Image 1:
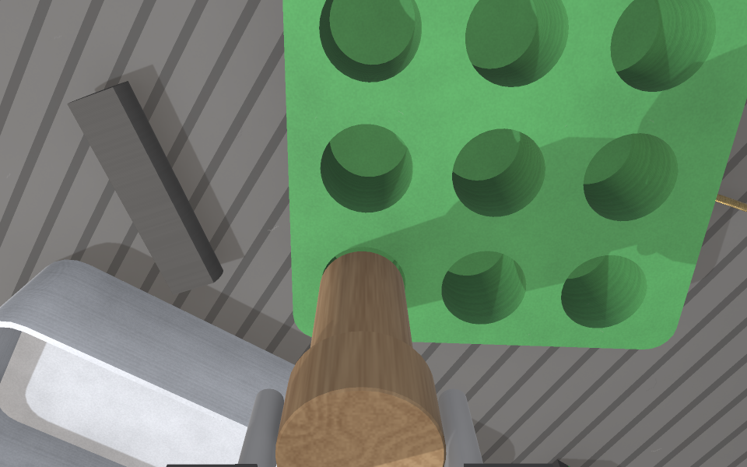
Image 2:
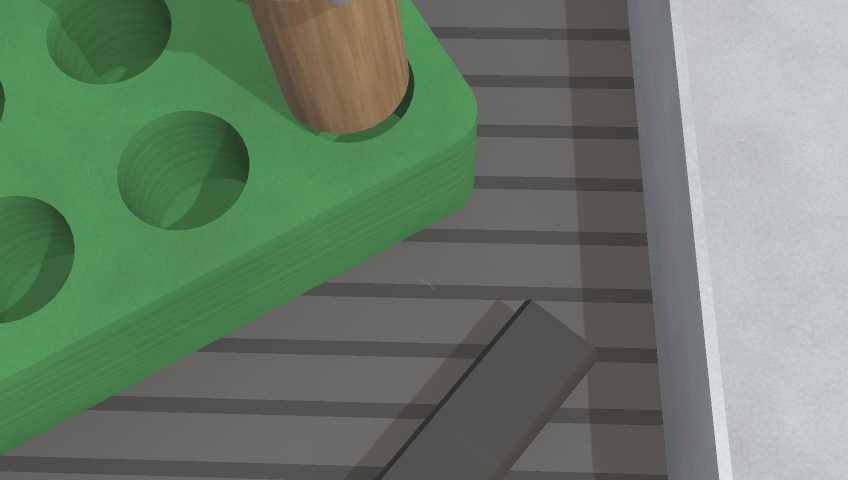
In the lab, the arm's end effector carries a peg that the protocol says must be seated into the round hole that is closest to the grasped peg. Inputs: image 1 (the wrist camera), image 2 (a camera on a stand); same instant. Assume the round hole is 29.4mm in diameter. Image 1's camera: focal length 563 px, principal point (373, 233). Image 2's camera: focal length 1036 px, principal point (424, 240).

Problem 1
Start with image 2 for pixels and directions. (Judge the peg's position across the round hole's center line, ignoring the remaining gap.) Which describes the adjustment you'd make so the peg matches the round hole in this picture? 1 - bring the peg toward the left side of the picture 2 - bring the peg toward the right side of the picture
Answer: 2
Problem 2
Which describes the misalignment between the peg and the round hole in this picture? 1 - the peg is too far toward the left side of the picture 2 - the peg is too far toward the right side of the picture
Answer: 1
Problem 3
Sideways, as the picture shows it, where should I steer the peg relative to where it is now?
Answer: Further right
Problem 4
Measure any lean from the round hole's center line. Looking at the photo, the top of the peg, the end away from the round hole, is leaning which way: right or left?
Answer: left
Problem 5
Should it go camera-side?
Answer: No.
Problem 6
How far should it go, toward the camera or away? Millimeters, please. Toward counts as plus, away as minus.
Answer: -0.7 mm
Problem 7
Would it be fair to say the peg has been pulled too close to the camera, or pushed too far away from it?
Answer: pulled
